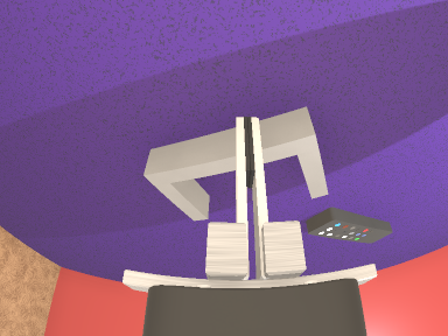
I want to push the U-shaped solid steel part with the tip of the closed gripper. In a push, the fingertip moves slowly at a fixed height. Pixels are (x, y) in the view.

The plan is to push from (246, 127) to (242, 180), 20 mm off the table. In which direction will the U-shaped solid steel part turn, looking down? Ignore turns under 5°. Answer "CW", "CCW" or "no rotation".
CW
